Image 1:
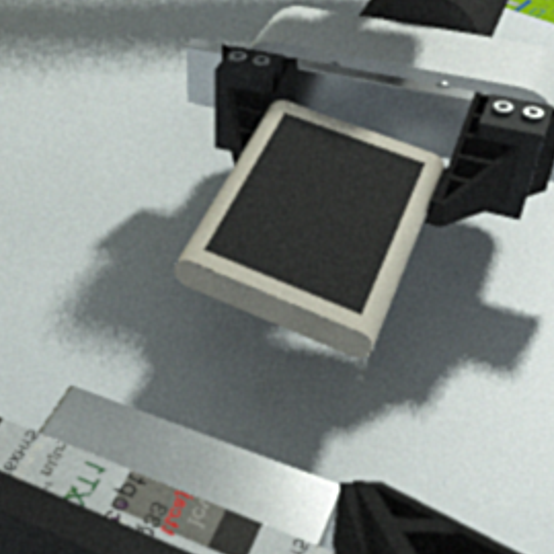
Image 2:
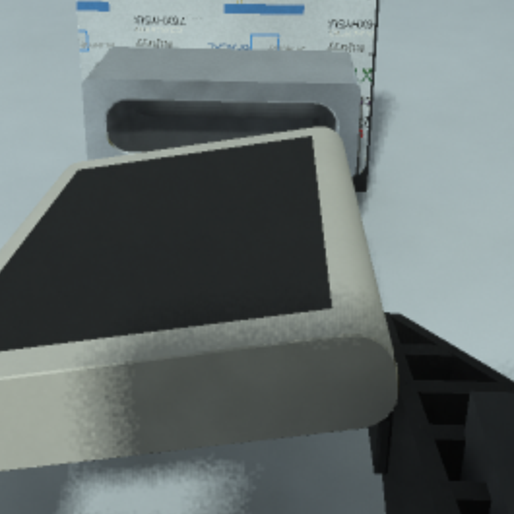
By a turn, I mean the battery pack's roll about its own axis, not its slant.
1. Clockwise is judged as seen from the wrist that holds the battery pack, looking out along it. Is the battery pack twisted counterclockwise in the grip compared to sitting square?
Yes
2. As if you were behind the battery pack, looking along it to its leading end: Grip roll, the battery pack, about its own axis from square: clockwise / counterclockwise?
Counterclockwise
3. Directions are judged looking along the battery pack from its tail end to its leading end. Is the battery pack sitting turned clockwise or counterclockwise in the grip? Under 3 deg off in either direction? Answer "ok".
Counterclockwise
